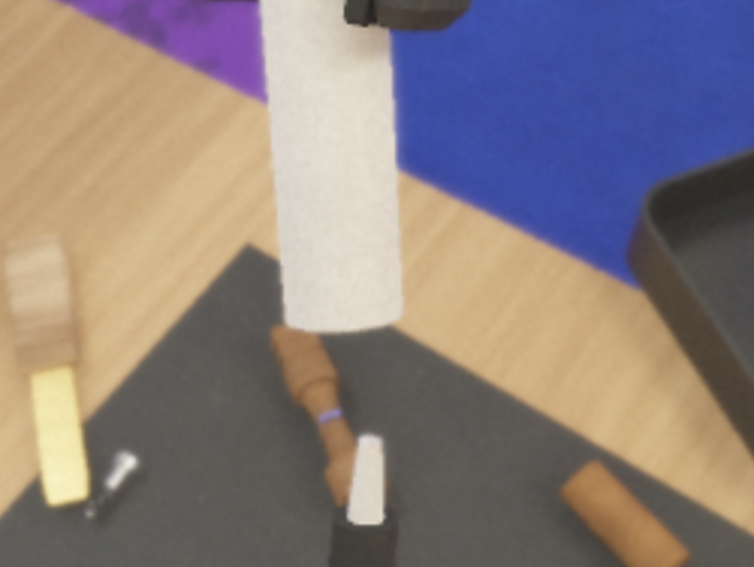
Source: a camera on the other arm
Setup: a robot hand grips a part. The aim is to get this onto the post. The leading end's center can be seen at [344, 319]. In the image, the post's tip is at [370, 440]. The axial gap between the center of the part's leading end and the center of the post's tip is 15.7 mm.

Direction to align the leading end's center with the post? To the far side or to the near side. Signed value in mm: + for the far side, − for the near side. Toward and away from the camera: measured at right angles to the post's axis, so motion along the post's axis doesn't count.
5
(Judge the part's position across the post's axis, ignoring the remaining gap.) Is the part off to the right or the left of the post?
It's off to the left.
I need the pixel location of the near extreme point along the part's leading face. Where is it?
[341, 333]
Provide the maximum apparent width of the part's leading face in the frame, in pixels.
117 px
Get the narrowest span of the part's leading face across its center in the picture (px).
26 px
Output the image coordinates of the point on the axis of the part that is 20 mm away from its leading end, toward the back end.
[331, 121]
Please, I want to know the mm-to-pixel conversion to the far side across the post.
3.4
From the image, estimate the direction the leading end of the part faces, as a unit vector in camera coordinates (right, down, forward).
[0.09, 0.95, 0.30]
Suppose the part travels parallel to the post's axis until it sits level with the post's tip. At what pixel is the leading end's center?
[336, 457]
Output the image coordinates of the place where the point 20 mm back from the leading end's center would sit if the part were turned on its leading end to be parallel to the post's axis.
[354, 121]
